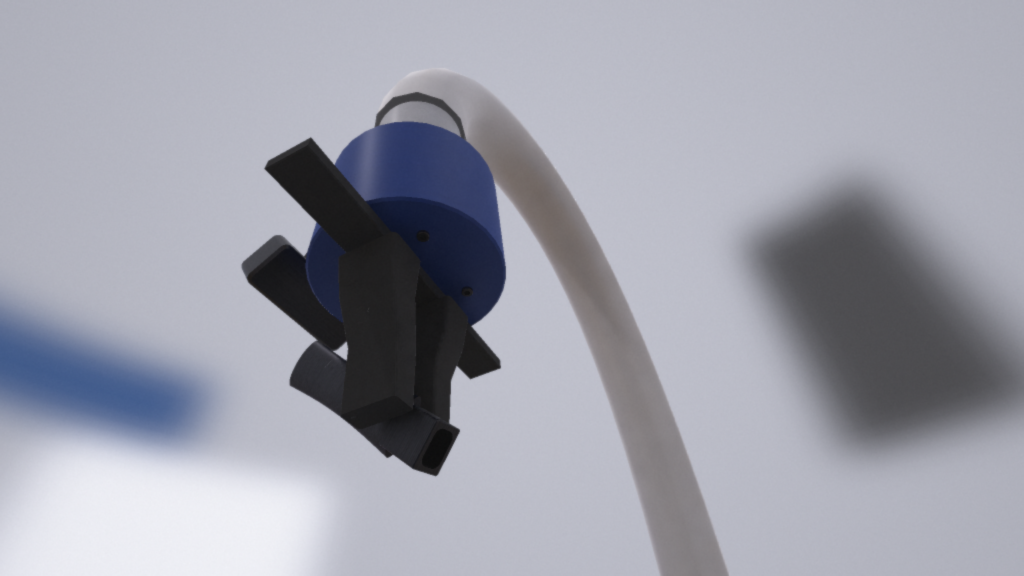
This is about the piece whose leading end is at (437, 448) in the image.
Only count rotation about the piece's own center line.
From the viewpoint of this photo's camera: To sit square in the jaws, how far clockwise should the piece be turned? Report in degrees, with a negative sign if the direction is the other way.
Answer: 10
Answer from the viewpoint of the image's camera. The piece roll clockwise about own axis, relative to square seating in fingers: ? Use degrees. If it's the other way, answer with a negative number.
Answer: -10
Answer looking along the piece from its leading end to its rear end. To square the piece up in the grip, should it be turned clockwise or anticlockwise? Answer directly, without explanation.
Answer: Clockwise
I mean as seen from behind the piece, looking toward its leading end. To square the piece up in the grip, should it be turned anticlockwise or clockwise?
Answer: Anticlockwise
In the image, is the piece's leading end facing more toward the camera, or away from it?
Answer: Toward
